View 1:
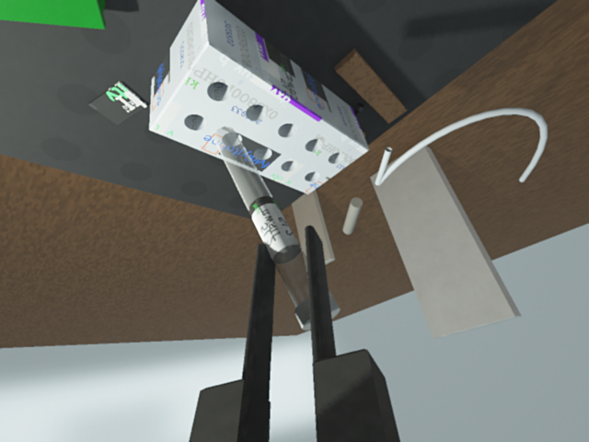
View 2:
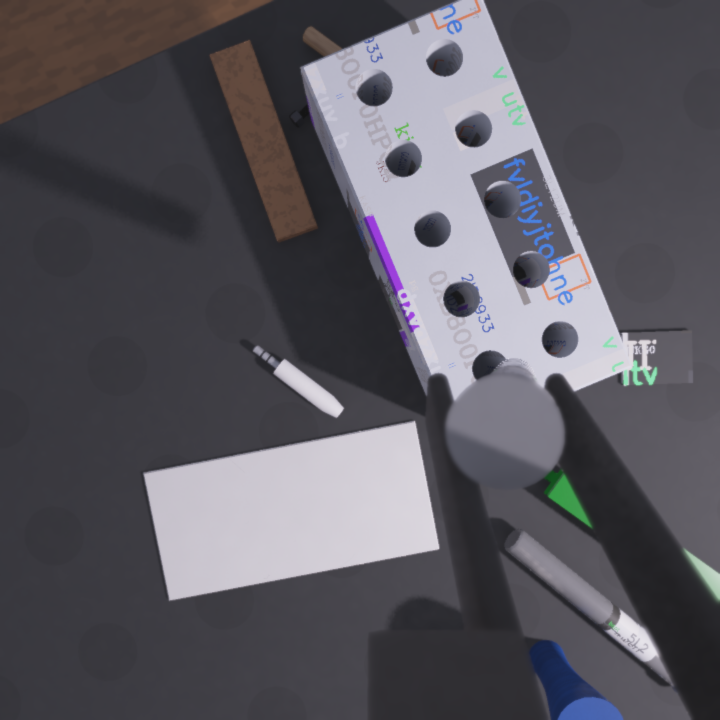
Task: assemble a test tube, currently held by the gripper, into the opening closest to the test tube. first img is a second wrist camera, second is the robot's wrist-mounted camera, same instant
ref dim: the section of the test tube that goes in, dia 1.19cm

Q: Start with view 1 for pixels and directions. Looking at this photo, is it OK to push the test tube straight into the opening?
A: No. Swing the test tube's tail end 13 degrees left and 9 degrees to the far side, pivoting on its tip. Move the test tube 1.5 mm to the far side. Then guide it straight in.
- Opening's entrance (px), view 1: [218, 91]
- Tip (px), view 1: [224, 135]
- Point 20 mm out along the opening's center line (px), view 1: [221, 115]
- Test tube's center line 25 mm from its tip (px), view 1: [240, 165]
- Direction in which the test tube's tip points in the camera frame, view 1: [-0.42, -0.72, 0.55]
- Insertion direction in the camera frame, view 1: [-0.18, -0.85, 0.49]
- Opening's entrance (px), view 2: [490, 368]
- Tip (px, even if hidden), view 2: [514, 377]
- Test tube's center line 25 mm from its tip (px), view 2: [513, 383]
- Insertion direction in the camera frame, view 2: [0.00, -0.03, 1.00]
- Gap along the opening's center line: 37.1 mm
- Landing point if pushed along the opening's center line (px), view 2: [487, 371]
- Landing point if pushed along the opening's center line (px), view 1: [219, 89]
